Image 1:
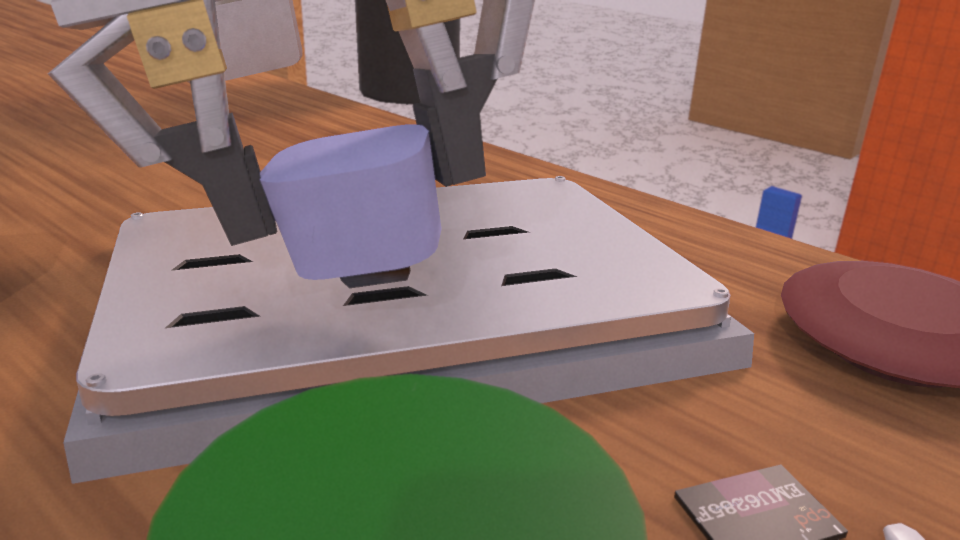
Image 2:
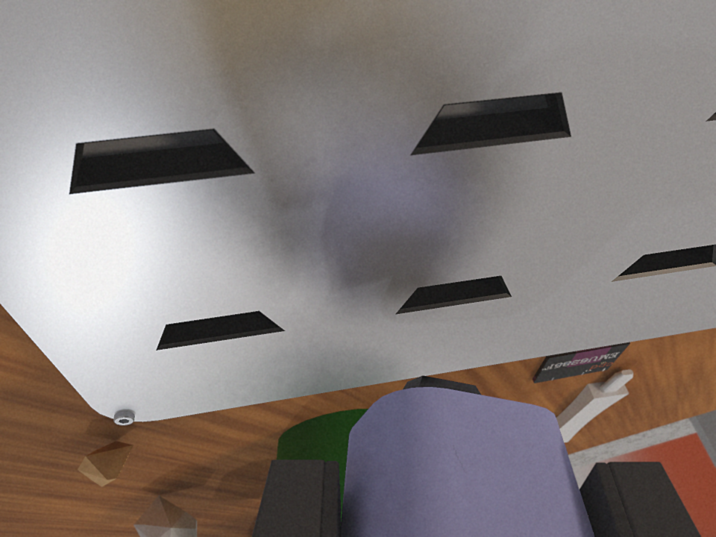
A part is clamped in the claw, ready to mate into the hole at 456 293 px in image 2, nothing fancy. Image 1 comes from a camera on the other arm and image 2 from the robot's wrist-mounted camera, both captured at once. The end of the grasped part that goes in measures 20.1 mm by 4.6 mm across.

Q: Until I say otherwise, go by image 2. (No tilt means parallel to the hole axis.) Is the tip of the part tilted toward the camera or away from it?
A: away
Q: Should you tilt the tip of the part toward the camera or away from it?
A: toward
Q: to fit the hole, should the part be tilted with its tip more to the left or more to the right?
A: left
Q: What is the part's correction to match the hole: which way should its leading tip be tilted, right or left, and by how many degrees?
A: Left, 10.0 degrees
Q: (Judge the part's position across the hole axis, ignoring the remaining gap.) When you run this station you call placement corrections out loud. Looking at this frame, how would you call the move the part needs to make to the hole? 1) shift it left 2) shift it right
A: 2
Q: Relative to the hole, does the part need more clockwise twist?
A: No.
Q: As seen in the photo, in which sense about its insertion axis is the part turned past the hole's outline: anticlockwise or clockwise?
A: clockwise
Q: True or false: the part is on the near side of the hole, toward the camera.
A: False
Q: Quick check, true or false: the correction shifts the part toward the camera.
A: True
